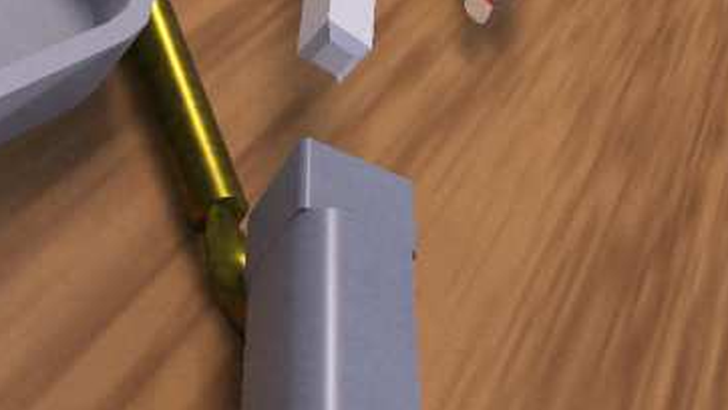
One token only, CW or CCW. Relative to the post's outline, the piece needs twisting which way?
CW

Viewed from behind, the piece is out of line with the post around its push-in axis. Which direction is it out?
Counterclockwise

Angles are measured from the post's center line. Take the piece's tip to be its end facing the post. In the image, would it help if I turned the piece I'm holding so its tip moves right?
Yes

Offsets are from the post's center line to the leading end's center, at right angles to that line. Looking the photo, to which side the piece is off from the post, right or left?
Right

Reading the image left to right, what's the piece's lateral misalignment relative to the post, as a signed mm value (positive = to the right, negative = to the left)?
+1.0 mm

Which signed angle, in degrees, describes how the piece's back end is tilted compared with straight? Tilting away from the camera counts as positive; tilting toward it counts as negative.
+2°

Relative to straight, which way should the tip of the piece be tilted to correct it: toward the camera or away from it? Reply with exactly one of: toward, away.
away

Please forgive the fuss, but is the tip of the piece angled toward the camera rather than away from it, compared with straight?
Yes

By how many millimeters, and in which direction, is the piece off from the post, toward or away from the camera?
3.6 mm away from the camera
